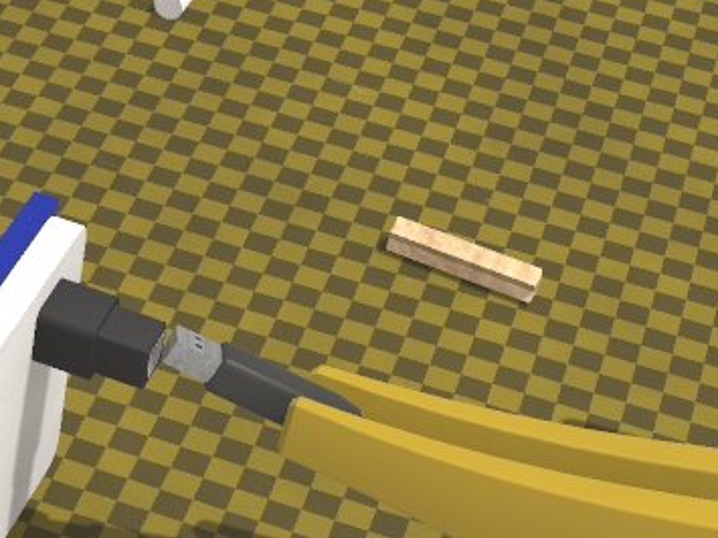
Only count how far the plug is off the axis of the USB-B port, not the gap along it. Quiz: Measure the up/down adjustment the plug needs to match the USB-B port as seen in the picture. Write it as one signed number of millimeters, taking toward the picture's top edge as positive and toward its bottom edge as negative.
-3.8 mm
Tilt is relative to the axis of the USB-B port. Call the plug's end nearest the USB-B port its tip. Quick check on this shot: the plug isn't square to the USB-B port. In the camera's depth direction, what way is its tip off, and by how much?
Toward the camera, 25°
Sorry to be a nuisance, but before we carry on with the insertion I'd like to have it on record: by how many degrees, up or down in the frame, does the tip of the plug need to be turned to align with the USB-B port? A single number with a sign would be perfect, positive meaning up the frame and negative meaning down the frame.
-6°
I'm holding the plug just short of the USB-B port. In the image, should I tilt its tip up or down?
Down
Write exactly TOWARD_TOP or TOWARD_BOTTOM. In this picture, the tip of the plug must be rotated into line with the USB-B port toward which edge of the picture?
TOWARD_BOTTOM
